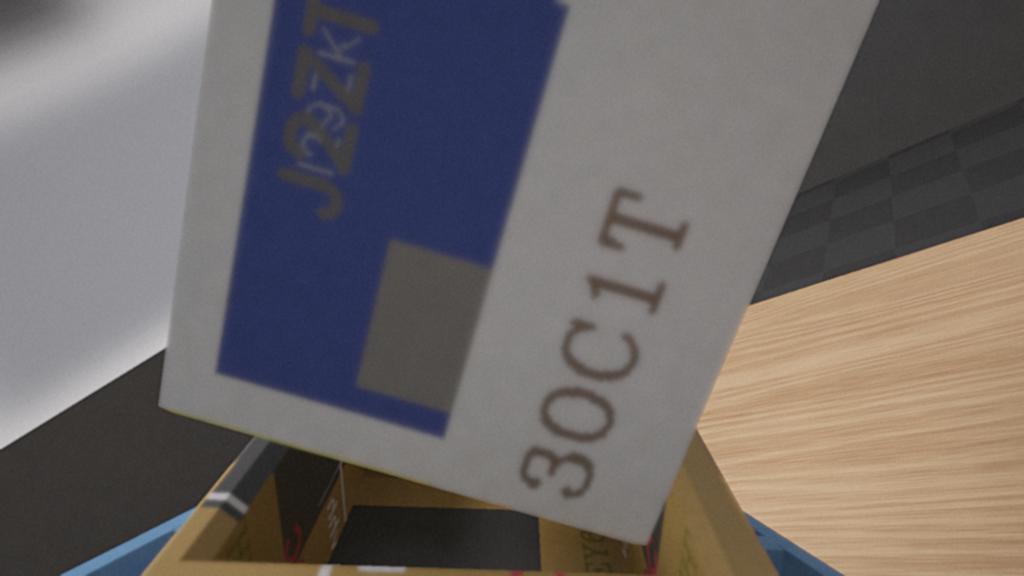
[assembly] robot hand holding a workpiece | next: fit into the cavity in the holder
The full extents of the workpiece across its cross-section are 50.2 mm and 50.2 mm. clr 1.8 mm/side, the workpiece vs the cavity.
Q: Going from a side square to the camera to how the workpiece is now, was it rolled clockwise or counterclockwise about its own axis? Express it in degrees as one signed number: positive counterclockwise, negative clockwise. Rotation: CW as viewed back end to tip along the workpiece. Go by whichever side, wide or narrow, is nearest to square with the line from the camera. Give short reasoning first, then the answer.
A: Across its tip, its midline runs from (284, 332) to (604, 425)
Square to the camera, that would run from (280, 335) to (603, 421)
So it's rolled about 3° clockwise
Answer: -3

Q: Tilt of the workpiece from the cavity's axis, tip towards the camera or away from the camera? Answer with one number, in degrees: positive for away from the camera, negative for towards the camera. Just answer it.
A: -2

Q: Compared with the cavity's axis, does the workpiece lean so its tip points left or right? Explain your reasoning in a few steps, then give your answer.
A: Tip at (445, 379)
30 mm back along its center line: (502, 177)
If it were straight, that would be at (442, 168)
The difference has a component of 60.7 px right
At about 7.76 px/mm, that's 60.7 / 7.76 = 7.8 mm
Its back end leans asin(7.8 / 30) = 15° that way, so its tip points left
Answer: Left

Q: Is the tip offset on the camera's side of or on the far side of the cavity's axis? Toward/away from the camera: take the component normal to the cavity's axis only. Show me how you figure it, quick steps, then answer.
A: Tip at (445, 379), cavity at (477, 418)
Gap along the axis ≈ 8.1 mm
Pushed straight in, it lands at (446, 427)
Its miss has a component of 8.6 px towards the camera
Scale that way ≈ 3.63 px/mm
Offset = 8.6 / 3.63 = 2.4 mm
Answer: Camera's side

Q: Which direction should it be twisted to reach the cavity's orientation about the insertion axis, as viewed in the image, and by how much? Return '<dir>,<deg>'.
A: counterclockwise,3

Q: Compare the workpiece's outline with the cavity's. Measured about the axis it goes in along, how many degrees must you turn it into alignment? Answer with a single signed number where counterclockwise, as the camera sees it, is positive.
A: +3 degrees
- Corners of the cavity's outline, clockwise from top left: (354, 342), (619, 349), (709, 562), (208, 547)
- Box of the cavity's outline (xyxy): [208, 342, 709, 562]
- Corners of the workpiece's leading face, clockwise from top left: (173, 412), (343, 290), (589, 362), (632, 543)
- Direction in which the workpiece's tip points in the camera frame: [-0.28, 0.93, 0.25]
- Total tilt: 15°
